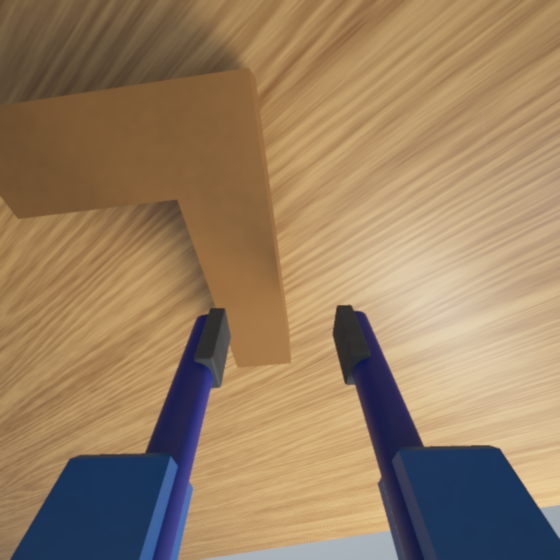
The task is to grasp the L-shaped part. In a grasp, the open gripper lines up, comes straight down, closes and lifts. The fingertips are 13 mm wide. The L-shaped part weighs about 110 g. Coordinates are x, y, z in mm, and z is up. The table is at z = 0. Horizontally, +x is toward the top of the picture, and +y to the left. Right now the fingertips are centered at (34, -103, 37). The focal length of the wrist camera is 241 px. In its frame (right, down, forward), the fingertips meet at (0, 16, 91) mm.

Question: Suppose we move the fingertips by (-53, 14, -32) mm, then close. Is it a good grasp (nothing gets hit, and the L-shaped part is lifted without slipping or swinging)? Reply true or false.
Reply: false

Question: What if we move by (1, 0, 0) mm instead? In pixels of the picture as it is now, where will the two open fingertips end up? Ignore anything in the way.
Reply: (228, 321) and (334, 318)

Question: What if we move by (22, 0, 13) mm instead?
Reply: (211, 300) and (352, 297)

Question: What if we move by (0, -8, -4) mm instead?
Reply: (249, 315) and (351, 312)
